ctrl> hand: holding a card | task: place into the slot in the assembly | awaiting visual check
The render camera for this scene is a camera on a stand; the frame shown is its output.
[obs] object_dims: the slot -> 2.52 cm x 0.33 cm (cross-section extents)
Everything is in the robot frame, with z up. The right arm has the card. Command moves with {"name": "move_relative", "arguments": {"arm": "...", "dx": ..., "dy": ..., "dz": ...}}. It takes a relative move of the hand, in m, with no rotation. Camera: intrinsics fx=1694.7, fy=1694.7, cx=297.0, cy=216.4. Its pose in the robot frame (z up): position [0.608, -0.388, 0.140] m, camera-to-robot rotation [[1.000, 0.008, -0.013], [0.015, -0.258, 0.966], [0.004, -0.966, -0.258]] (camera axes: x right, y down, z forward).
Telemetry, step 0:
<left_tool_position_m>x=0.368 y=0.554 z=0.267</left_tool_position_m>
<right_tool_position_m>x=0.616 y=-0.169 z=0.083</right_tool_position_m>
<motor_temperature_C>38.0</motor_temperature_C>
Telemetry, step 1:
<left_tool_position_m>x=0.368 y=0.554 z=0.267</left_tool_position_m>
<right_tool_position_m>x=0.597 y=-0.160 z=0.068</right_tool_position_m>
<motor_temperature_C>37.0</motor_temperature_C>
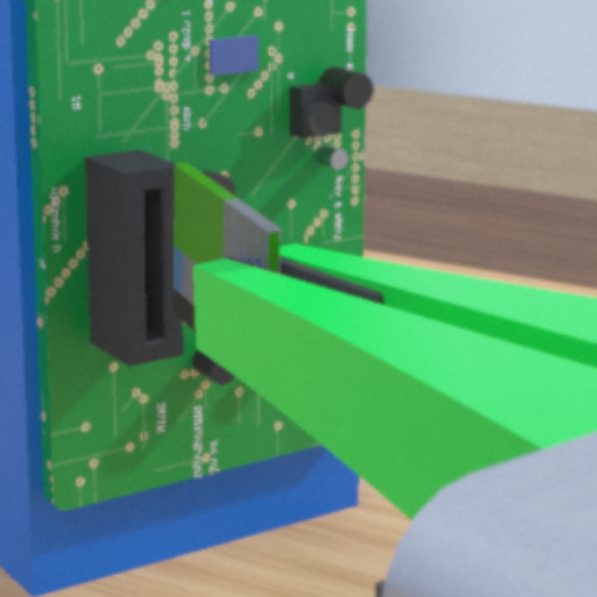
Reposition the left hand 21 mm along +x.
{"name": "move_relative", "arguments": {"arm": "left", "dx": 0.021, "dy": 0.000, "dz": 0.000}}
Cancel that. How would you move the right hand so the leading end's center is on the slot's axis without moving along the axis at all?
{"name": "move_relative", "arguments": {"arm": "right", "dx": 0.002, "dy": 0.001, "dz": -0.008}}
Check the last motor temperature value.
37.0 C
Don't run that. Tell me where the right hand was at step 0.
x=0.616 y=-0.169 z=0.083
